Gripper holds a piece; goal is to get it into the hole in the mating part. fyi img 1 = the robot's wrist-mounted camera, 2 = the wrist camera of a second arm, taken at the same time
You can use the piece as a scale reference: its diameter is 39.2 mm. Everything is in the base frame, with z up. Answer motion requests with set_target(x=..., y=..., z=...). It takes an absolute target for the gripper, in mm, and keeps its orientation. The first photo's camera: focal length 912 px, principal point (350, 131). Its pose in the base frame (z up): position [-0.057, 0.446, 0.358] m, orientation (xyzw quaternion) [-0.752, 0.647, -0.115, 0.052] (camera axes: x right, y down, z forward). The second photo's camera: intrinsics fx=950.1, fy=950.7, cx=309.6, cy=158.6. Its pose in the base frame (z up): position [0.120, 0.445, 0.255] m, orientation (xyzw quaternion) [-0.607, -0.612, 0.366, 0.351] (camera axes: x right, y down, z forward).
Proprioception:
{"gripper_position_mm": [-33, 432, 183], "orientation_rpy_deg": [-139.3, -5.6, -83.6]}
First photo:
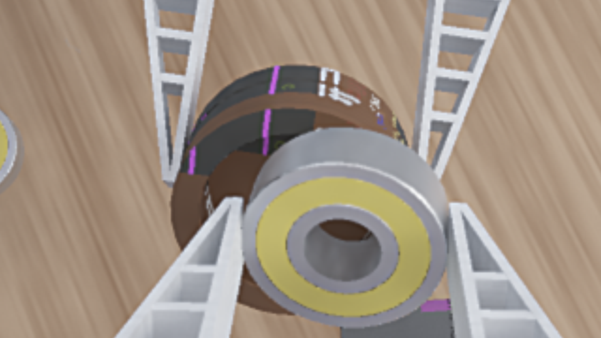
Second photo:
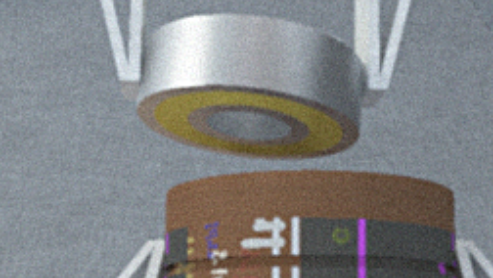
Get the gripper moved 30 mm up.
set_target(x=-33, y=432, z=213)
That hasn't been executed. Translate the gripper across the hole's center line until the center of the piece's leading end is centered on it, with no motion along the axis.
set_target(x=-41, y=443, z=176)
